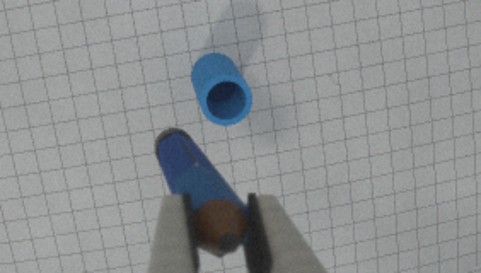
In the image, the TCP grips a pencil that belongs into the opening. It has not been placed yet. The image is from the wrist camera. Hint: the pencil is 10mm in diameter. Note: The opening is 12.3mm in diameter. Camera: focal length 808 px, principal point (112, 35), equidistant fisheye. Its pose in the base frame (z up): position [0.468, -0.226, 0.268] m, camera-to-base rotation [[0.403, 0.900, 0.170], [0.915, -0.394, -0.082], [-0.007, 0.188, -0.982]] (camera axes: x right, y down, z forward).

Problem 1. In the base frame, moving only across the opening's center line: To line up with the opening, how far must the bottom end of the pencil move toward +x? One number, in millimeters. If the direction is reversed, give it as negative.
+7.1
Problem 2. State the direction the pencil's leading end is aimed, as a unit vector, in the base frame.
[0.17, -0.09, -0.98]
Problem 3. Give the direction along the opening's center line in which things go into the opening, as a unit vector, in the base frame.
[0.00, 0.00, -1.00]
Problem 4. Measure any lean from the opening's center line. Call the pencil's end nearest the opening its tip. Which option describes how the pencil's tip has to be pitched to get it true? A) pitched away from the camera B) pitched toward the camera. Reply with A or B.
B
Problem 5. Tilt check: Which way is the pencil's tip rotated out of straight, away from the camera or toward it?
The tip is rotated 10° away from the camera.
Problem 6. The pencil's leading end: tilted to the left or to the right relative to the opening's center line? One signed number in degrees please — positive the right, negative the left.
-4
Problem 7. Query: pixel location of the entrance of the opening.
(226, 100)
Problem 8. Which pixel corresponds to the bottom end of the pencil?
(173, 146)
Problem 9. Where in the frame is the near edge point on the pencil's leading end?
(168, 132)
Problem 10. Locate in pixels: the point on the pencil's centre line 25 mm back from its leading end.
(182, 162)
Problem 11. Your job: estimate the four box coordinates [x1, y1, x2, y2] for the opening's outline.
[206, 81, 246, 119]
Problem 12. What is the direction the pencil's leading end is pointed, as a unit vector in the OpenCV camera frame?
[-0.01, 0.00, 1.00]
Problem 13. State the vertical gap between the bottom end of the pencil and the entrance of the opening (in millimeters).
41.7
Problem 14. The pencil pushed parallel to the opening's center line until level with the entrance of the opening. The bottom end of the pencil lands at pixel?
(164, 102)
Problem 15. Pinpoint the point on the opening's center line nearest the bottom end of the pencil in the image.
(247, 143)
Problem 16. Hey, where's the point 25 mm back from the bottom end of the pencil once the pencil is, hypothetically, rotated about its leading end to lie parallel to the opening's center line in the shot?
(180, 182)
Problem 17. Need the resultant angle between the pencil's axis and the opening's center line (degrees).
11
